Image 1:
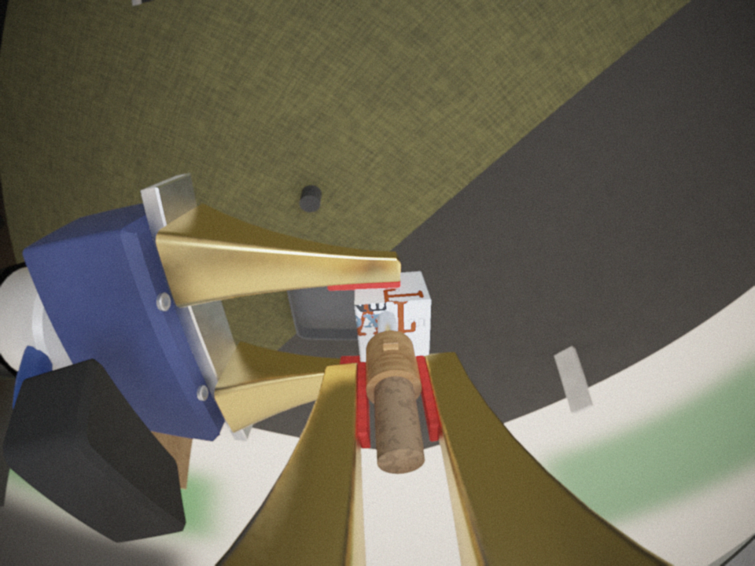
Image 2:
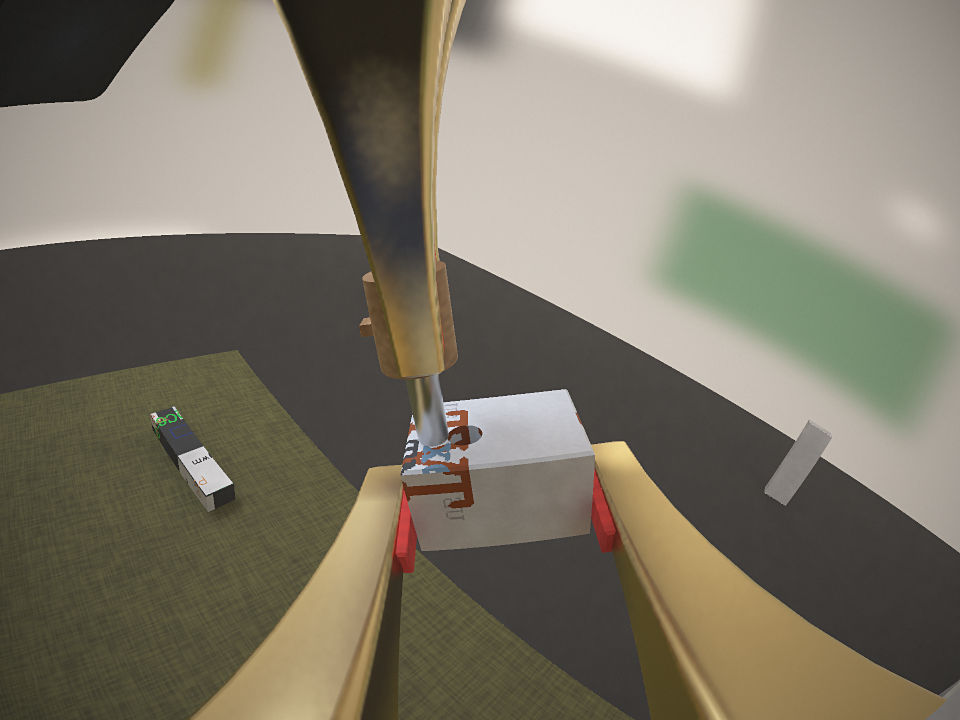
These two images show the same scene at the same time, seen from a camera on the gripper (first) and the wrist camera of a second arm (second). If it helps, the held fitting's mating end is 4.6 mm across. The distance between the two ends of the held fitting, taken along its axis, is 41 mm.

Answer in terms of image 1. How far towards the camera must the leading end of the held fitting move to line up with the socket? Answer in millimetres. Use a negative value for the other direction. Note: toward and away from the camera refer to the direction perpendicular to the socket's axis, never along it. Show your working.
Image 1: tip at (386, 318), socket at (387, 332)
Image 2: tip at (433, 437), socket at (464, 435)
Let g be the gap along the axis, d the offset away from image 1's camera, and s the offset to the right in image 1
s ≈ 0.1 mm
In image 1 it looks -3.6 mm out along the axis: 0.59 g + 0.81 d = -3.6
In image 2 it looks 0.3 mm out along the axis: 0.83 g - 0.01 d + 0.56 s = 0.3
Solving: g = 0.2 mm, d = -4.6 mm
Final answer: -4.6
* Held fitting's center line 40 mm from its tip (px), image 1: (400, 458)
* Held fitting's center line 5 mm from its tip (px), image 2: (427, 408)
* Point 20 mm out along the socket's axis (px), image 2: (446, 302)
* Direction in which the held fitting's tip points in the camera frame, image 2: [0.11, 0.90, 0.42]
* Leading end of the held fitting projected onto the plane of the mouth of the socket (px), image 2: (433, 438)
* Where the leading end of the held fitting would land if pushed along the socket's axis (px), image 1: (386, 318)
